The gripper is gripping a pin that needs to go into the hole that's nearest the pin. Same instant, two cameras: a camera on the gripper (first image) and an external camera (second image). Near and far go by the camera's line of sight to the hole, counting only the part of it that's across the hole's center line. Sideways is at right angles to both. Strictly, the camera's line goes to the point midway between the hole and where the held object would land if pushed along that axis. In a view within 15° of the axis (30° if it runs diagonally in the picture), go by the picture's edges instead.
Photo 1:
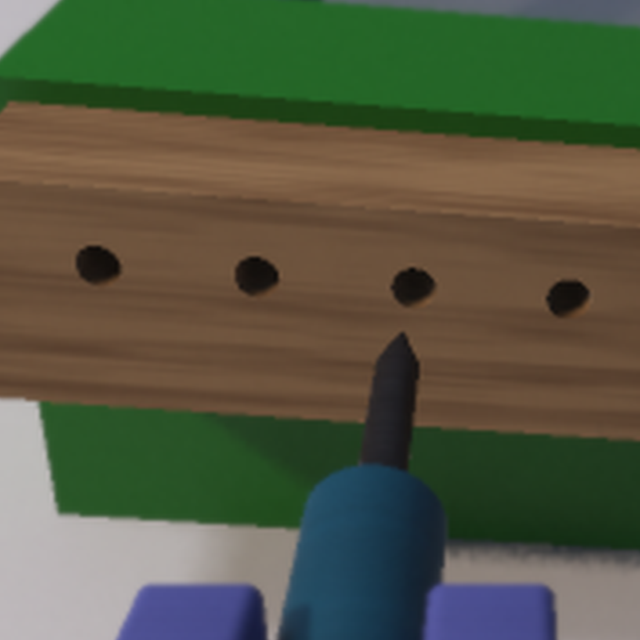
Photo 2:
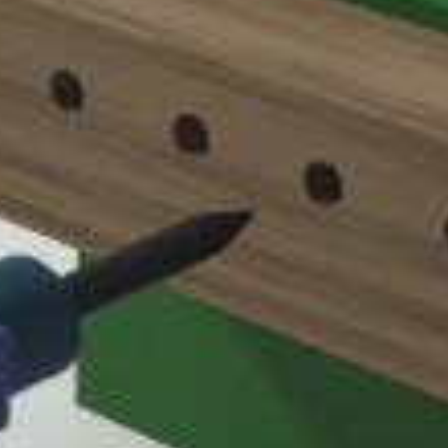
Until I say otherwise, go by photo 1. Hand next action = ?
It's lined up and straight, so push it straight in.
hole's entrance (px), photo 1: (413,288)
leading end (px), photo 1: (402,334)
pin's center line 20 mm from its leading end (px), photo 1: (385,454)
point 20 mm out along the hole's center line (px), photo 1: (399,394)
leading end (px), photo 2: (252,213)
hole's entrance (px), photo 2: (323,184)
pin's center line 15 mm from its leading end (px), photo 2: (142,264)
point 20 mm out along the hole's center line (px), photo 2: (180,250)
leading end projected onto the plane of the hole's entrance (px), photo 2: (318,182)
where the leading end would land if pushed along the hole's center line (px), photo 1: (408,288)
